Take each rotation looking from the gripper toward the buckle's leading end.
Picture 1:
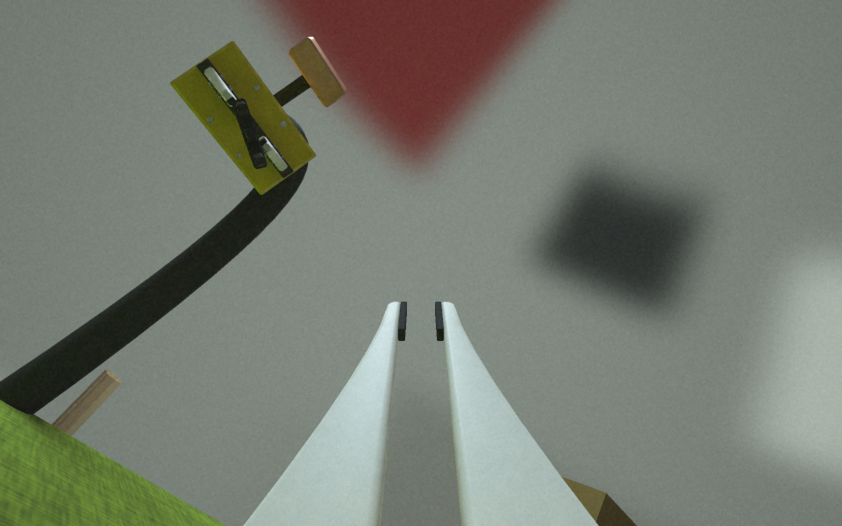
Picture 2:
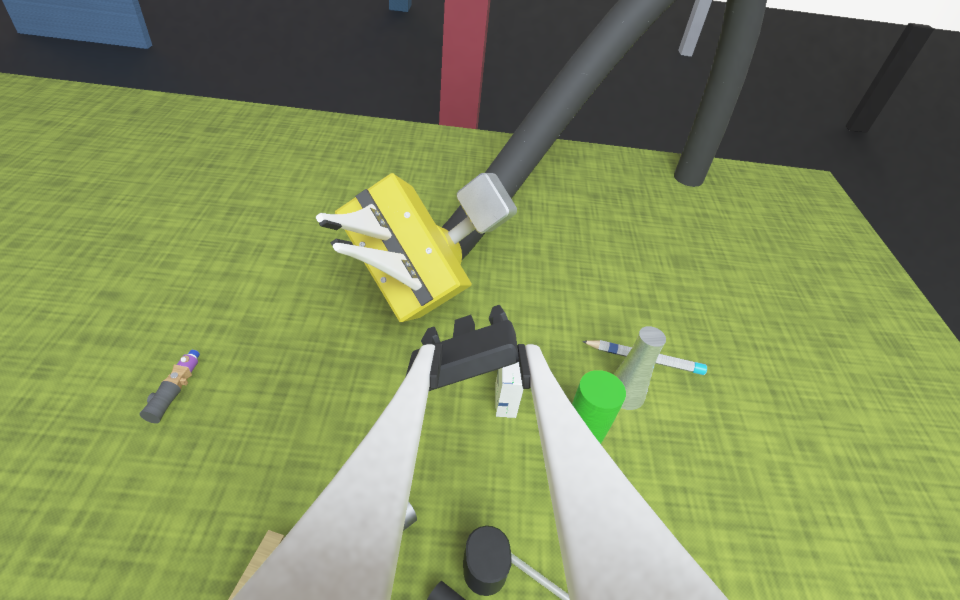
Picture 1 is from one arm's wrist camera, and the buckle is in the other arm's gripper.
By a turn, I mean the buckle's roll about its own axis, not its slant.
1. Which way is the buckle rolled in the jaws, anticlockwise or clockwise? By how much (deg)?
20° anticlockwise
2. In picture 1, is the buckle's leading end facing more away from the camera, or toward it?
toward
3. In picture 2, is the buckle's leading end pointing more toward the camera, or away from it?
away
